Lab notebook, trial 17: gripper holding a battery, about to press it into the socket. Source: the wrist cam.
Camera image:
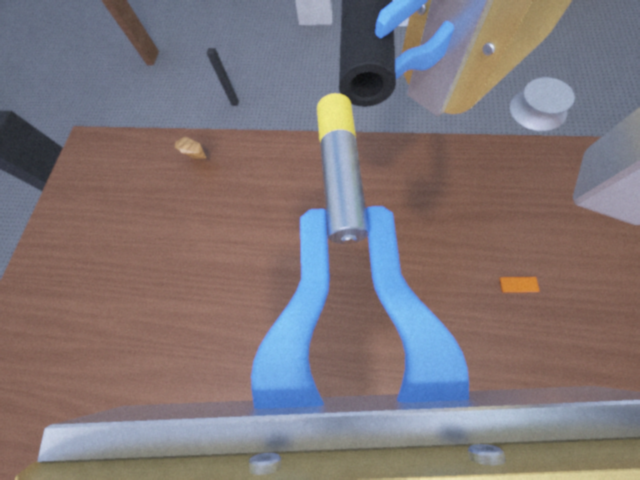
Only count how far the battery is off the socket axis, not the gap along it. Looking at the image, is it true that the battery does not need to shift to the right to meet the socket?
No
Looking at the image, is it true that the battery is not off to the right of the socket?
Yes
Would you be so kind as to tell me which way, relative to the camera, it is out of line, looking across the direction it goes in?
Toward the camera
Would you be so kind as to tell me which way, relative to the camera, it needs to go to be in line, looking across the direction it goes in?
Away from the camera
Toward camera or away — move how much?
5.2 mm away from the camera.
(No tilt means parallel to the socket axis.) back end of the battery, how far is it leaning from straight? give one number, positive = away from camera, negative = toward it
-5°
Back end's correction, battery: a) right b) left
b
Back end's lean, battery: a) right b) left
a
